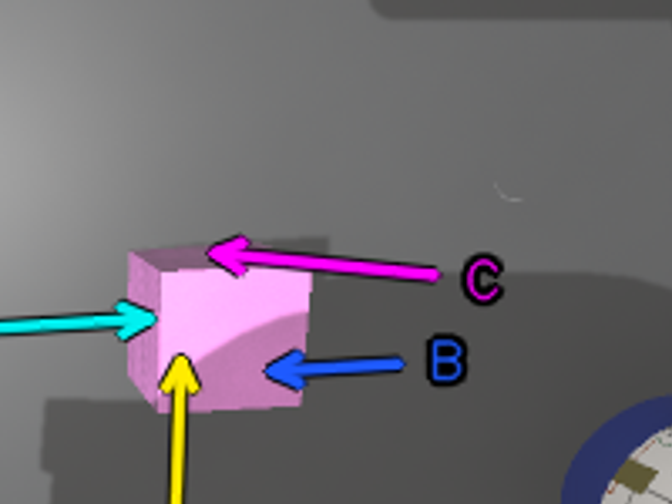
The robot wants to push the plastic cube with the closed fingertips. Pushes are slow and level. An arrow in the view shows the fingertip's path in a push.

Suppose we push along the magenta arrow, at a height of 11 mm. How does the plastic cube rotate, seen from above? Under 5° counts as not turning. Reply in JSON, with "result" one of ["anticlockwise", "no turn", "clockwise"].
{"result": "anticlockwise"}
